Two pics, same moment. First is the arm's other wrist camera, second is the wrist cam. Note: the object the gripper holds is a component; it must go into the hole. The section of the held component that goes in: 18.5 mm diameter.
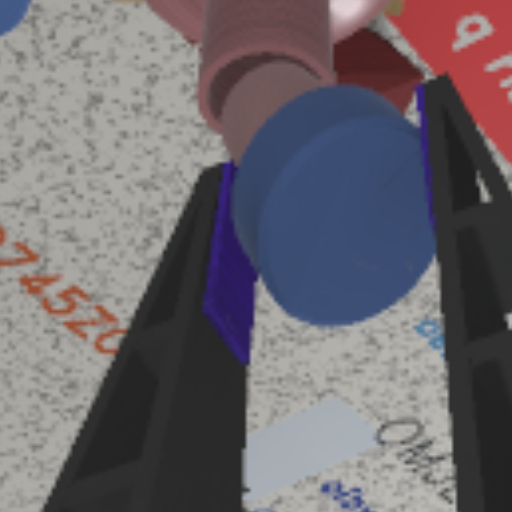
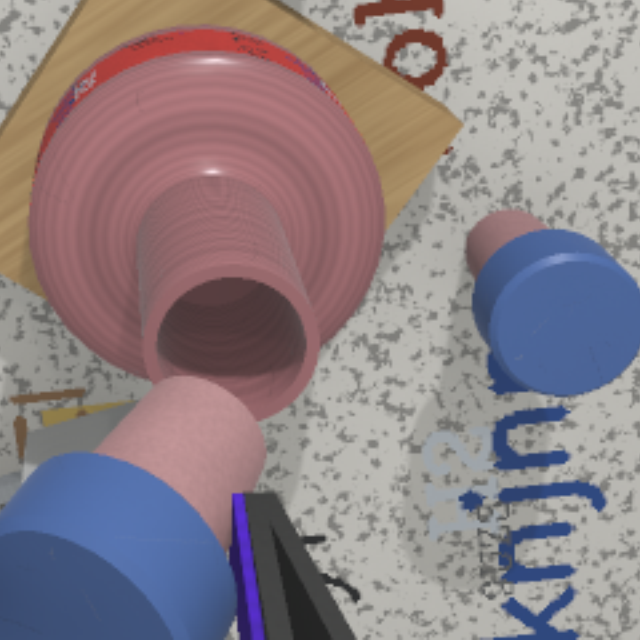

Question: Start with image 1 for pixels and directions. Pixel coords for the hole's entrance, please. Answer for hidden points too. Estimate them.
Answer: [266, 97]
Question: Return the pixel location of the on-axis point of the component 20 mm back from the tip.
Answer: [324, 179]
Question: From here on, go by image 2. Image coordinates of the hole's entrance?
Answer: [231, 346]
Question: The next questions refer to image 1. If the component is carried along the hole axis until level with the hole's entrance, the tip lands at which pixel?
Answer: [272, 63]
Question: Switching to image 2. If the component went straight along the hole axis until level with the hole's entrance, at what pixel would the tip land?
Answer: [196, 388]
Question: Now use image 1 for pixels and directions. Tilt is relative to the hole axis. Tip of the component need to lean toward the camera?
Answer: Yes
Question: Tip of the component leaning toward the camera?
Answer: No
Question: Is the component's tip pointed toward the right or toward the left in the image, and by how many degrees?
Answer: Toward the left, 20°
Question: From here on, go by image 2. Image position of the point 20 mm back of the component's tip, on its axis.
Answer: [127, 550]
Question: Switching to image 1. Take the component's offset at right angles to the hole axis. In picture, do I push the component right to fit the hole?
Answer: No
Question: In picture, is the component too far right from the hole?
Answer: Yes
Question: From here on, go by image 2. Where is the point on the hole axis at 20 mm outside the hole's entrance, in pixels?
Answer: [249, 435]
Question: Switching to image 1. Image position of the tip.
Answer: [272, 115]
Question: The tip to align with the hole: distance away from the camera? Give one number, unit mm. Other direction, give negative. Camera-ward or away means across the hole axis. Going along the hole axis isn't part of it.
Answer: 7
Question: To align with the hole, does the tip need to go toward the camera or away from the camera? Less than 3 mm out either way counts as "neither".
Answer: away
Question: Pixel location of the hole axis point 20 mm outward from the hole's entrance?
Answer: [264, 204]
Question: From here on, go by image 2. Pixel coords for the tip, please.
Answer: [203, 433]
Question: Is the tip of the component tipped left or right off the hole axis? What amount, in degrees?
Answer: 29° right
